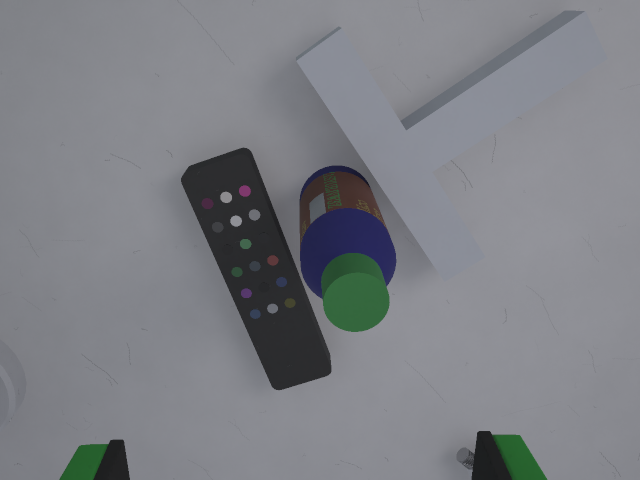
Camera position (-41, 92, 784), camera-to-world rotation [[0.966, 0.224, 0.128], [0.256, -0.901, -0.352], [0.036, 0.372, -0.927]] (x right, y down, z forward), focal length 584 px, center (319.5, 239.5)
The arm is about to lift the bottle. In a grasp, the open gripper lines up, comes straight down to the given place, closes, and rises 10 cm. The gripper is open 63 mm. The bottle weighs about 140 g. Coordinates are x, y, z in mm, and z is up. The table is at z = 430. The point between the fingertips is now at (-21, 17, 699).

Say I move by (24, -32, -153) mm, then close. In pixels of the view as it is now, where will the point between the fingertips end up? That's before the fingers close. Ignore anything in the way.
(334, 278)

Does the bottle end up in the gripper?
Yes.
